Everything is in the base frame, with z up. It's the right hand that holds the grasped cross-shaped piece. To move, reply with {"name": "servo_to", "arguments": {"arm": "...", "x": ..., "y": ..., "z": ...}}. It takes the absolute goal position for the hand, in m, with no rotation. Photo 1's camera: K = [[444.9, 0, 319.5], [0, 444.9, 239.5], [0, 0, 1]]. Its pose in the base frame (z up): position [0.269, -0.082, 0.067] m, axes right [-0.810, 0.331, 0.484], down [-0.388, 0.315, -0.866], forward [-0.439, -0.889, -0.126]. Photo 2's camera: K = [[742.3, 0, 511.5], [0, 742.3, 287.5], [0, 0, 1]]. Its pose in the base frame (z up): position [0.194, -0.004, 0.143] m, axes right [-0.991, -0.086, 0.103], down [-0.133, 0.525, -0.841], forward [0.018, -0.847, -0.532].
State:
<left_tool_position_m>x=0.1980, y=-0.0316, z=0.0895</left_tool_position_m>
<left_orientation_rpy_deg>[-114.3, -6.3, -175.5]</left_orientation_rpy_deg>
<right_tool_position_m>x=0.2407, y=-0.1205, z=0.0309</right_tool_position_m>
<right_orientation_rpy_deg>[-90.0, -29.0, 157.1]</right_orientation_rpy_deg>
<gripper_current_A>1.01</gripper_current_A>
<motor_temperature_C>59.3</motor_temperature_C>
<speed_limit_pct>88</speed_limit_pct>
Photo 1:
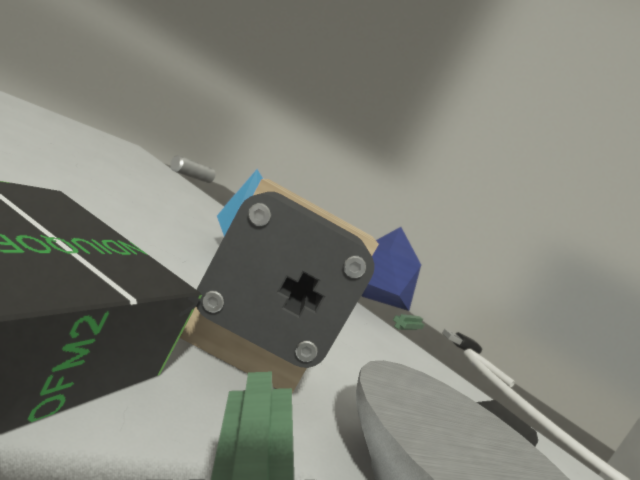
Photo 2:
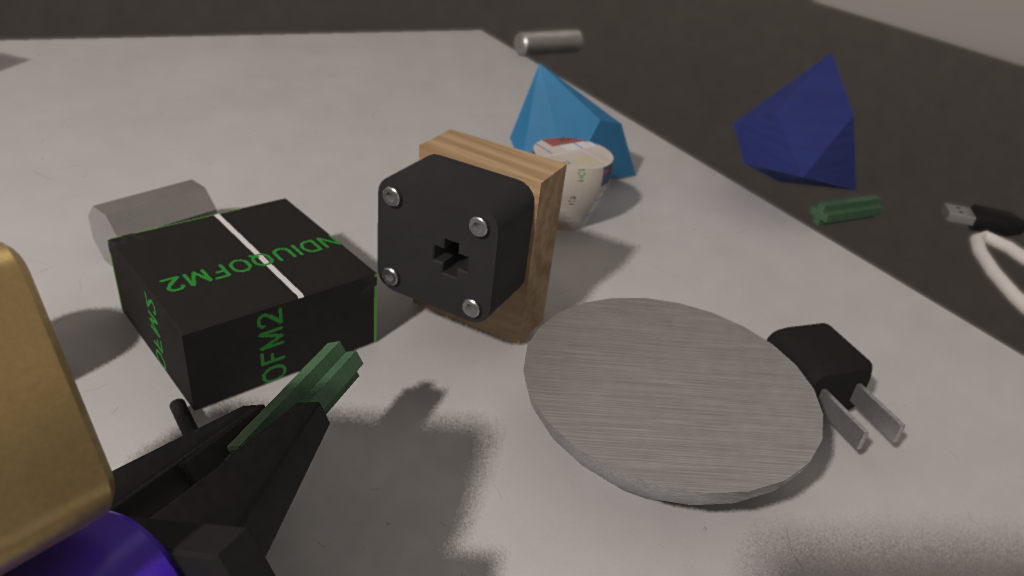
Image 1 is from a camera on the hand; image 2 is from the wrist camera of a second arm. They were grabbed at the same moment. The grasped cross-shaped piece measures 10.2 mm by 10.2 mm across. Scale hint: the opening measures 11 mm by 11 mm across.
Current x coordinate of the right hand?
0.2407

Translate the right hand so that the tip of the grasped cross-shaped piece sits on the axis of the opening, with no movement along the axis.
{"name": "servo_to", "arguments": {"arm": "right", "x": 0.2398, "y": -0.1201, "z": 0.0379}}

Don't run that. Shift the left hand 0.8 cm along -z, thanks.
{"name": "servo_to", "arguments": {"arm": "left", "x": 0.1980, "y": -0.0316, "z": 0.0815}}
